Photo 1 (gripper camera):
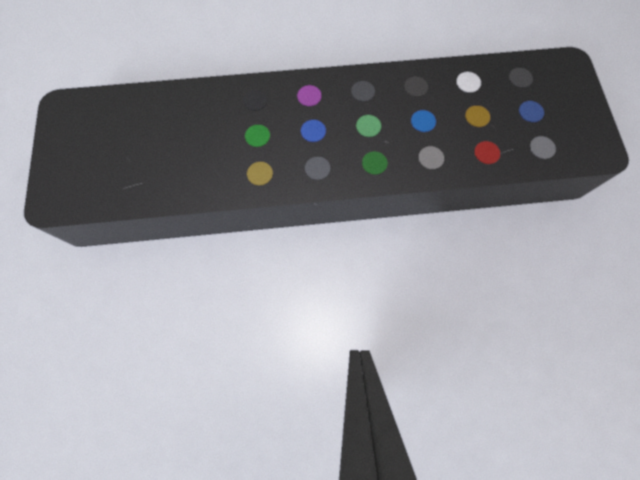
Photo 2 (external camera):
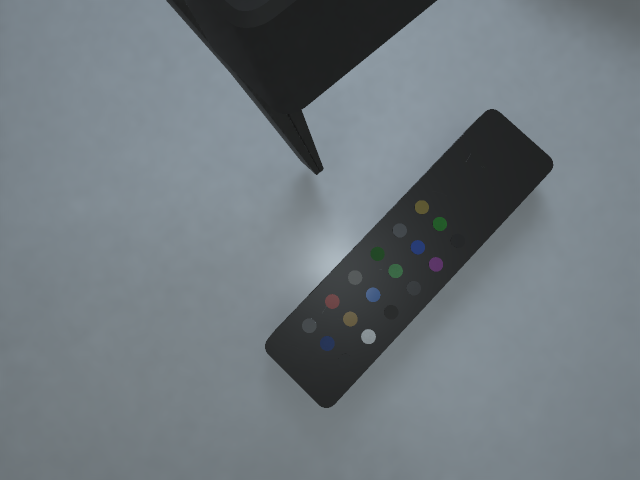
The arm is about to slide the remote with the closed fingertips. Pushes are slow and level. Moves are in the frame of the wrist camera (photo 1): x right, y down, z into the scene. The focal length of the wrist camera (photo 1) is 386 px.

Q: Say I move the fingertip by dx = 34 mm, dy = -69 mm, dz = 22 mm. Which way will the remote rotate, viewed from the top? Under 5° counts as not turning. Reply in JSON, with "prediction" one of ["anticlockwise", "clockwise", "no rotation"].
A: {"prediction": "anticlockwise"}

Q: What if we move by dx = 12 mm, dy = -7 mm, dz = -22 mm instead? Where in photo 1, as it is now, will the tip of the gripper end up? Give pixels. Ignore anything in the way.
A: (429, 375)
